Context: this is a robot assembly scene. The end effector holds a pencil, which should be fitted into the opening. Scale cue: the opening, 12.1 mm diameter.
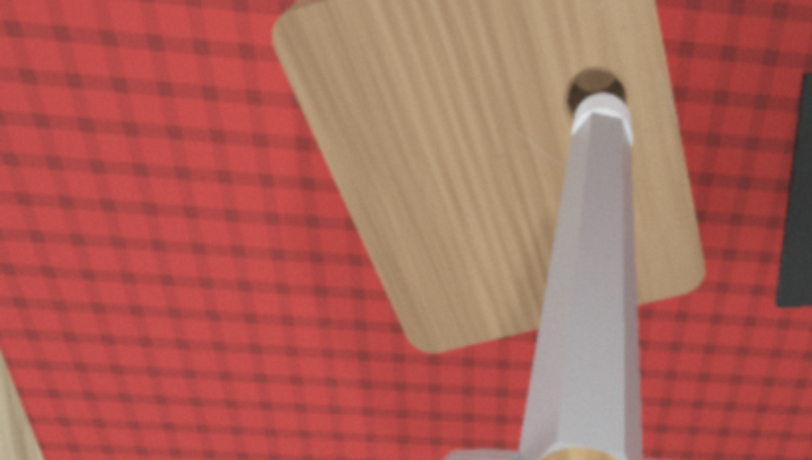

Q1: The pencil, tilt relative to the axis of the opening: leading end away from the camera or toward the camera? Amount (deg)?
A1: 3.8° away

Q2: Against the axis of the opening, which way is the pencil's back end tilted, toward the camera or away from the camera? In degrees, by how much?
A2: 3.8° toward
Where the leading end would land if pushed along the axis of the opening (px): [599, 94]
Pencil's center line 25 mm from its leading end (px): [600, 163]

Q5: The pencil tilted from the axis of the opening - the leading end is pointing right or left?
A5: Right

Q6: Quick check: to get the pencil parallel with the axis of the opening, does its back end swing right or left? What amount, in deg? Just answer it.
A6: 2.8° right
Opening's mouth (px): [597, 103]
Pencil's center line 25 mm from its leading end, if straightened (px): [609, 173]

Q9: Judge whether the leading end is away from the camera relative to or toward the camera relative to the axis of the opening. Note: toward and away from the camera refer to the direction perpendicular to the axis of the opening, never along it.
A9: Toward

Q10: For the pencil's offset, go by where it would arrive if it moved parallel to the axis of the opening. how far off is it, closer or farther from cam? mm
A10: closer, 2 mm

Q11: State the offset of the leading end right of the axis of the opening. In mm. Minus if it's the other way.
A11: 1
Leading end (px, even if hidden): [602, 122]
